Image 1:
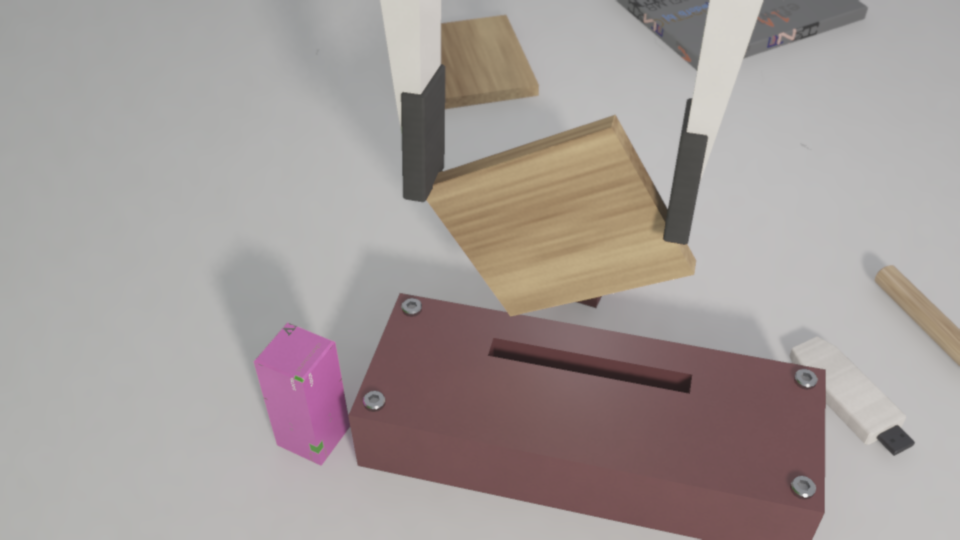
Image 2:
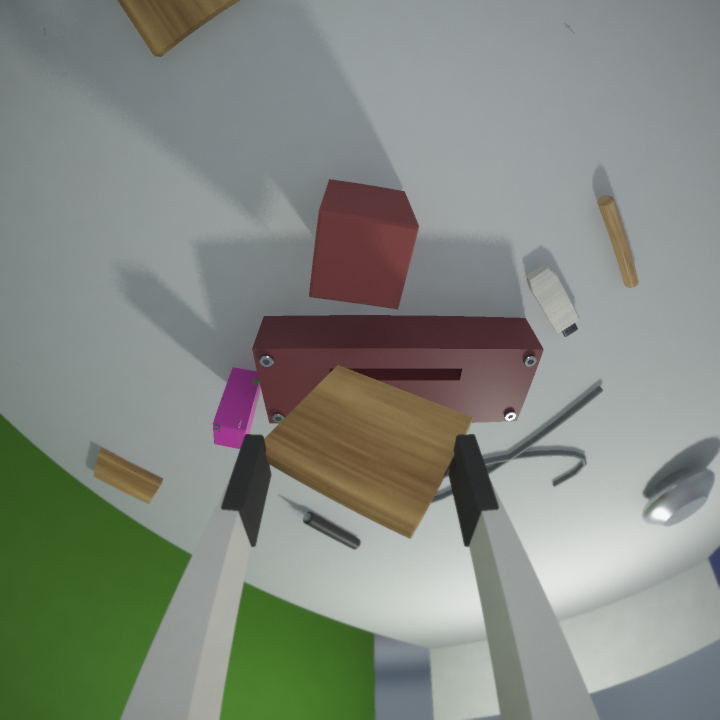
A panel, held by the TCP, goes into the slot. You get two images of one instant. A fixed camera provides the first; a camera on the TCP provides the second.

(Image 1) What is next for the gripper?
Swing the panel's back end 31° right and 4° towards the camera, pivoting on its leading end. Move the panel 0.5 mm left and 8.9 mm towards the camera. Then push it straight in.

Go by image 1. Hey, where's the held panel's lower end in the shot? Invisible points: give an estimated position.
(599, 290)

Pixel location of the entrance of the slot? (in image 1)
(589, 365)

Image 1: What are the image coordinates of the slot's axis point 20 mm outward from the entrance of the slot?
(594, 317)

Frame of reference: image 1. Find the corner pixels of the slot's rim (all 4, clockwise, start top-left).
(493, 337), (692, 374), (689, 393), (487, 355)

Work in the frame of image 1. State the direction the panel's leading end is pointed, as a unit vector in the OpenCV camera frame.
[0.50, 0.69, 0.52]

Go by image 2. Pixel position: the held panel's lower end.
(401, 394)

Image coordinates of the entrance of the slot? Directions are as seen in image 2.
(396, 374)

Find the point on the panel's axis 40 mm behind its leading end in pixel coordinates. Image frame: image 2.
(342, 473)

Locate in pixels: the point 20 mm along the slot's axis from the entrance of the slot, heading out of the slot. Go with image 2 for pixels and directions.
(400, 409)

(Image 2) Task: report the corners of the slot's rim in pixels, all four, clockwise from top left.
(329, 368), (462, 368), (459, 380), (330, 380)

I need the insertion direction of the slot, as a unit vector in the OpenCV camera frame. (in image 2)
[0.00, -0.64, 0.77]

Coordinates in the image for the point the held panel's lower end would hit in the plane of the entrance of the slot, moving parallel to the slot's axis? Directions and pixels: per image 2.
(397, 358)

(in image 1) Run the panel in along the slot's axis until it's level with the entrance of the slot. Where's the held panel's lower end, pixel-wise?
(593, 340)

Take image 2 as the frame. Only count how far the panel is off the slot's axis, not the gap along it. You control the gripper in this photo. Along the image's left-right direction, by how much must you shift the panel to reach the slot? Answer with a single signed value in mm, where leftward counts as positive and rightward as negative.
+1.1 mm

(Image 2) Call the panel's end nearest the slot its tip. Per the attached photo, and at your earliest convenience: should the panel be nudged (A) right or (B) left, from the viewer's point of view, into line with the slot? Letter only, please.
B
